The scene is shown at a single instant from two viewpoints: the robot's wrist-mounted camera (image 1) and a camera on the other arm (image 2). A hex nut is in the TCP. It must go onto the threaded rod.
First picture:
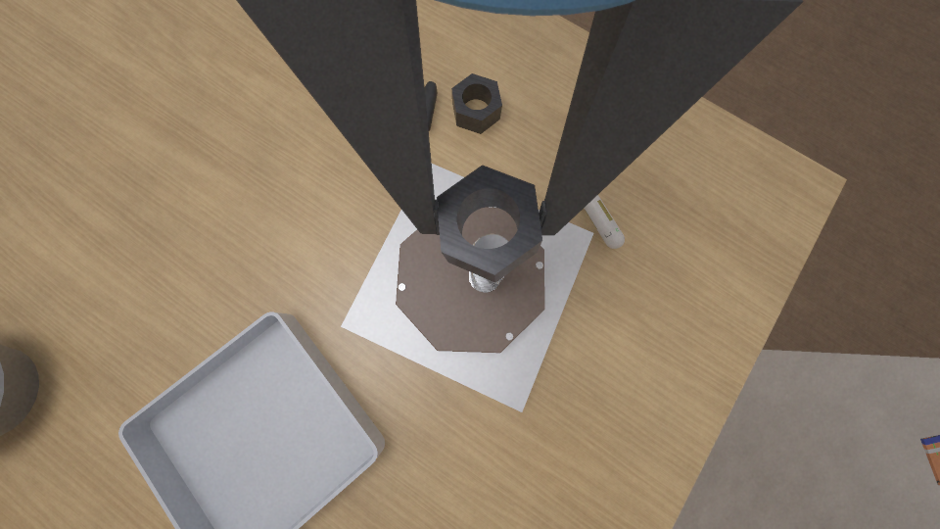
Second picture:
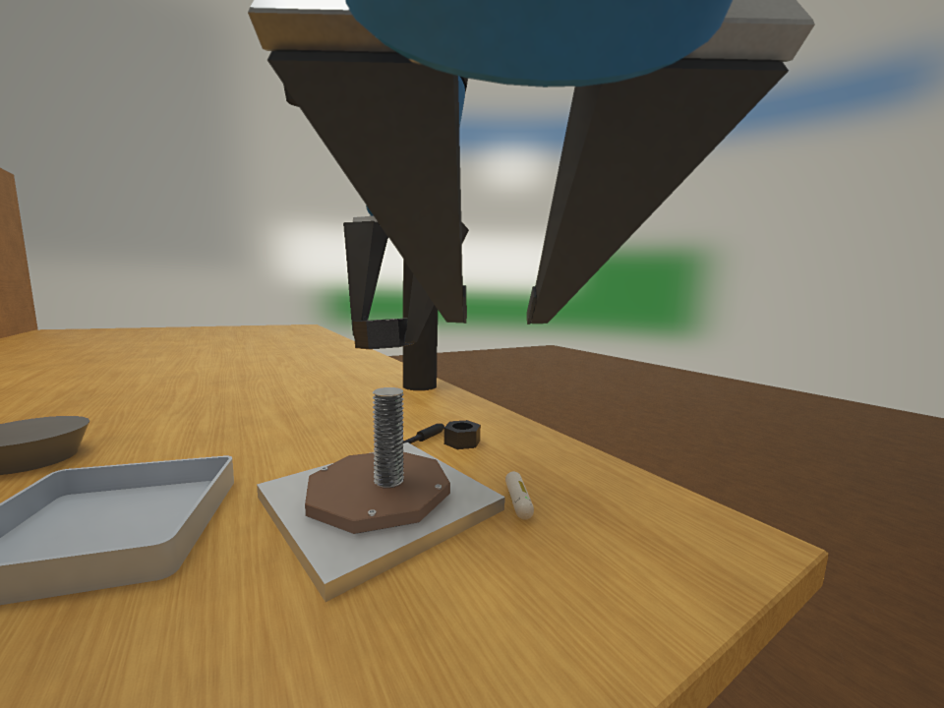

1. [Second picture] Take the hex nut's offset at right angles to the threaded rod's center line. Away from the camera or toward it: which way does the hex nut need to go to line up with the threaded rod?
toward
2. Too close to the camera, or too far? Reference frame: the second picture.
Too far.
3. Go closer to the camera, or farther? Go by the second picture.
Closer.
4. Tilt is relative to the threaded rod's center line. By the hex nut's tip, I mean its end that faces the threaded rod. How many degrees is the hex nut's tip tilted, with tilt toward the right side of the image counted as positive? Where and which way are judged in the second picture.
4.2°
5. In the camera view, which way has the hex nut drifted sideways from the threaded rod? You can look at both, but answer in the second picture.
To the left
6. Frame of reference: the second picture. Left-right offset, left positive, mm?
2.0 mm
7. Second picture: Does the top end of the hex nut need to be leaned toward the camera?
Yes
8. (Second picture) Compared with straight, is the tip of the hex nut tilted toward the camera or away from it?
The tip is tilted 3.4° toward the camera.
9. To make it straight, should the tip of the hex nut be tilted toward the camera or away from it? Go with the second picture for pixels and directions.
The tip should be tilted 3.4° away from the camera.
